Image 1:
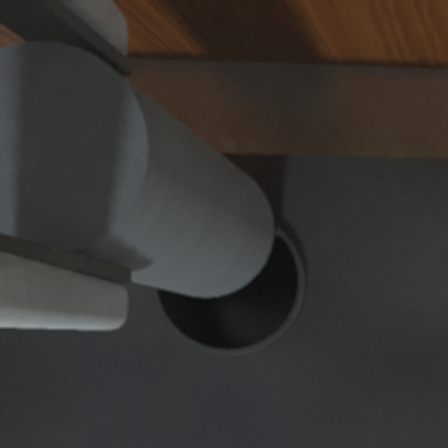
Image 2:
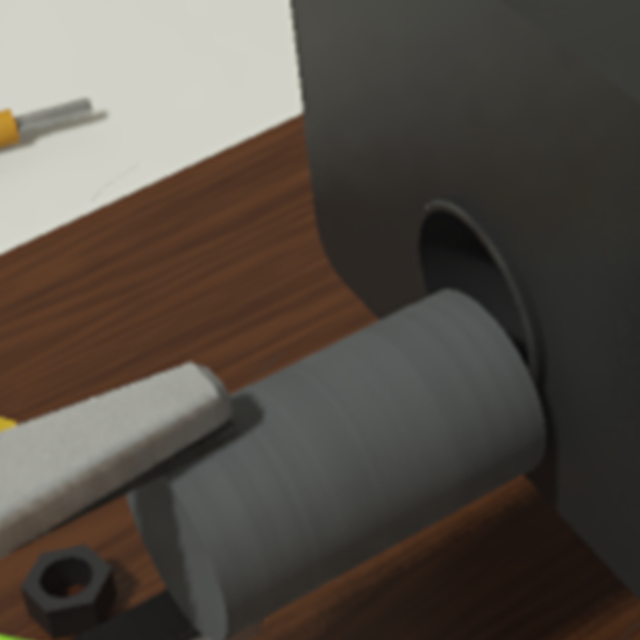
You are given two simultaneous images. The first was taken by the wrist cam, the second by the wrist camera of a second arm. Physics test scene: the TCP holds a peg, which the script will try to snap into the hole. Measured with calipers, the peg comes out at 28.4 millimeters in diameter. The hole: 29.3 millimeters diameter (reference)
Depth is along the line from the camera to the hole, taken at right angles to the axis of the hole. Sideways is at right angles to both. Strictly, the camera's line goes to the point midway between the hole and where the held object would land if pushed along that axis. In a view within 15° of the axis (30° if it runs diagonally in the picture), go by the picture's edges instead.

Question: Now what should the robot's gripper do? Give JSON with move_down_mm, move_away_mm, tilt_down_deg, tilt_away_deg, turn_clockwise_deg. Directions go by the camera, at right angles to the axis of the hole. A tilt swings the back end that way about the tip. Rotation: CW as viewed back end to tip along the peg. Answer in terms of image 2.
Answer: {"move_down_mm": -10.3, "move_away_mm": -4.5, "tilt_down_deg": -3, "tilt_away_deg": 3, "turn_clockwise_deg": 0}
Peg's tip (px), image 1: (205, 229)
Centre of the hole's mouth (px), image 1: (227, 280)
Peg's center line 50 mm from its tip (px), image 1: (47, 152)
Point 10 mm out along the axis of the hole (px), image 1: (211, 273)
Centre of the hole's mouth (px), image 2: (472, 306)
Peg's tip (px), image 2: (483, 380)
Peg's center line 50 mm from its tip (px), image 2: (182, 538)
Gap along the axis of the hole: 1 mm
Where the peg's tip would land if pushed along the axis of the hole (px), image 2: (490, 377)
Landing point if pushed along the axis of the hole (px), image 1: (208, 230)
